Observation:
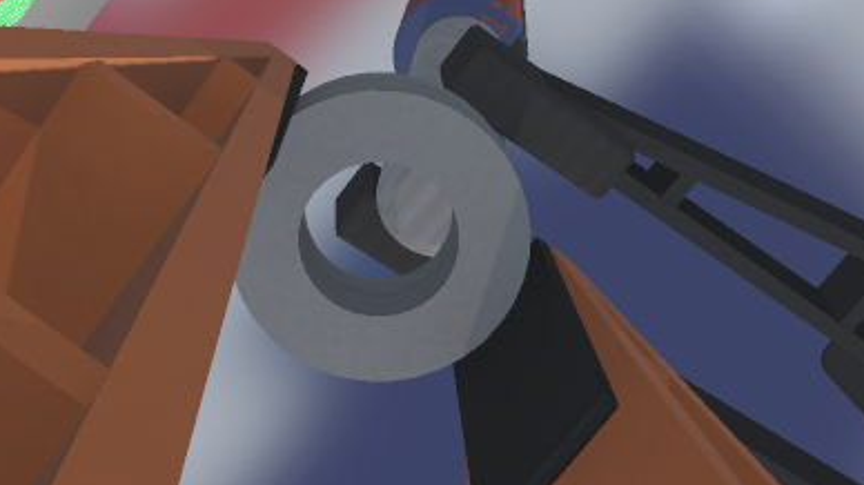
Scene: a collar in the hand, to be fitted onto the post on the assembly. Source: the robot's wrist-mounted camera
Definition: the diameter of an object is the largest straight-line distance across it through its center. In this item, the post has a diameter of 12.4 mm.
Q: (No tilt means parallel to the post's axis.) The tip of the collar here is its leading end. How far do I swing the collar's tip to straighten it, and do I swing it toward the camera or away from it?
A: 7°, toward the camera
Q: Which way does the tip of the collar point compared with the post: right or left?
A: Left
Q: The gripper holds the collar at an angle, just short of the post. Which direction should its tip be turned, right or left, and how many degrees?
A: Right, 4 degrees
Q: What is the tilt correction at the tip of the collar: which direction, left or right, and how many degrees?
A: Right, 4°
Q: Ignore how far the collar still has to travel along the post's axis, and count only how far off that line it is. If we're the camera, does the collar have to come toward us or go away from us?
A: away from us
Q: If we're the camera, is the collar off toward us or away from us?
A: toward us
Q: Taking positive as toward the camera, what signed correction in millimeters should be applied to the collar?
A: -1 mm
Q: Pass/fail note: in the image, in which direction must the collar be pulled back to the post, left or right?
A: Right
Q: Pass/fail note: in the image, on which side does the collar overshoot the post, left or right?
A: Left
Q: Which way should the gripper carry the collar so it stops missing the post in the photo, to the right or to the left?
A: It should carry it to the right.
